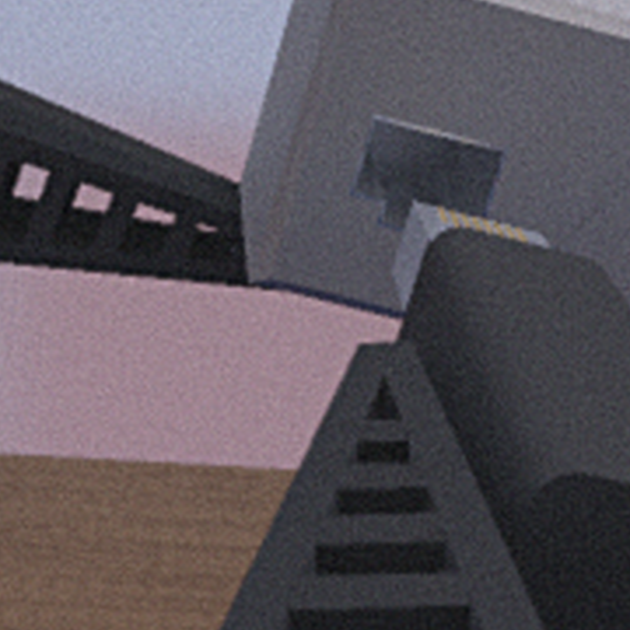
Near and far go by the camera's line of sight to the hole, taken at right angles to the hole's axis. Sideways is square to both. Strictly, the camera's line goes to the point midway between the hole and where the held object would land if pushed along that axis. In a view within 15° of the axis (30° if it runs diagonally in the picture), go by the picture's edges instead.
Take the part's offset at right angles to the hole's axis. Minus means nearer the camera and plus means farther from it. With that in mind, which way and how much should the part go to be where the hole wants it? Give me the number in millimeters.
-4.3 mm
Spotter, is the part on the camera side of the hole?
No
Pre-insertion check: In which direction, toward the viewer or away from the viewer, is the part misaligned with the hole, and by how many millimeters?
Away from the viewer, 4.3 mm
